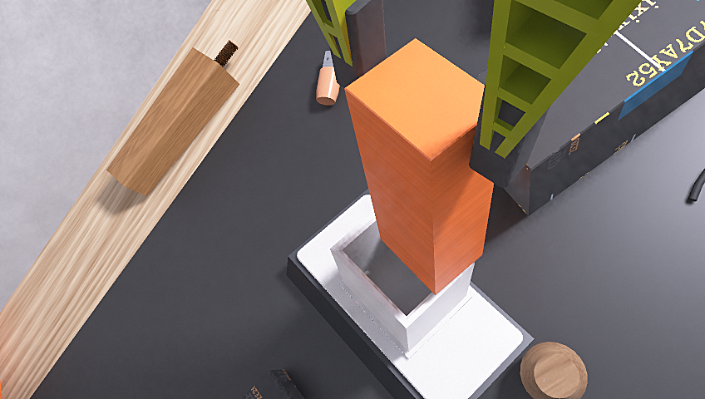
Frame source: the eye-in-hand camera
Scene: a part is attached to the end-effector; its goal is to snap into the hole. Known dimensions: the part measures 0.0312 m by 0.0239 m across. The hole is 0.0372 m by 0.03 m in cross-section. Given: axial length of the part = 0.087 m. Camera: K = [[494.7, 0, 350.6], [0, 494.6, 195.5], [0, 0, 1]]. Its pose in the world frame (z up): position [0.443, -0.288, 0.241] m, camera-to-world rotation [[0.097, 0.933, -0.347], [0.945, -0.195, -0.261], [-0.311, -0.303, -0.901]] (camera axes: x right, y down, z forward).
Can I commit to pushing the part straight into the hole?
No. Tilt the part's rear end 2 deg toward the camera, pivoting on its tip. Roll it 3 deg counterclockwise, as seen from its rear end. Move the part 11.7 mm left. Then push it straight in.

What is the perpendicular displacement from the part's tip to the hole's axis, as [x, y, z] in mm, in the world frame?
[0.7, -11.6, 2.5]

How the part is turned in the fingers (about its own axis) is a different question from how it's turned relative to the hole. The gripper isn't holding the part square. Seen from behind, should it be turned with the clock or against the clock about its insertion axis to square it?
It should be turned against the clock.

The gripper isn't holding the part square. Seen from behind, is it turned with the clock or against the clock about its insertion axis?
It's turned with the clock.

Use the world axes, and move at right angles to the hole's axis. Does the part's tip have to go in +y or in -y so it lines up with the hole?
-y

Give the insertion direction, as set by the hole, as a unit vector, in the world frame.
[0.16, -0.20, -0.97]

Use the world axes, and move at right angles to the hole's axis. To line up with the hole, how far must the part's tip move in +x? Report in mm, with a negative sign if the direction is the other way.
0.7

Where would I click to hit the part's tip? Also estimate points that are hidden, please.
[430, 247]

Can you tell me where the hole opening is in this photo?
[400, 255]

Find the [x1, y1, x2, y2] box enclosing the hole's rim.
[341, 202, 462, 315]

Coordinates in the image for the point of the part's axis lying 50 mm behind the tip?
[426, 177]

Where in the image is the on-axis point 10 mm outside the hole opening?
[399, 245]

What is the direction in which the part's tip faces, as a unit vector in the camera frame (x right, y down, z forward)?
[0.16, 0.51, 0.84]

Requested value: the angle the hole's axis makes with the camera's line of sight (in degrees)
22 deg

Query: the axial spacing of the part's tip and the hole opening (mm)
3.0 mm

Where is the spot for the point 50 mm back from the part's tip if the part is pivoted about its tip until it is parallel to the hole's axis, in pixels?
[432, 182]

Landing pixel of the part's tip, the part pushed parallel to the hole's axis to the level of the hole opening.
[430, 250]

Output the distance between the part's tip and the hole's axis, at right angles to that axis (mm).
11.9 mm
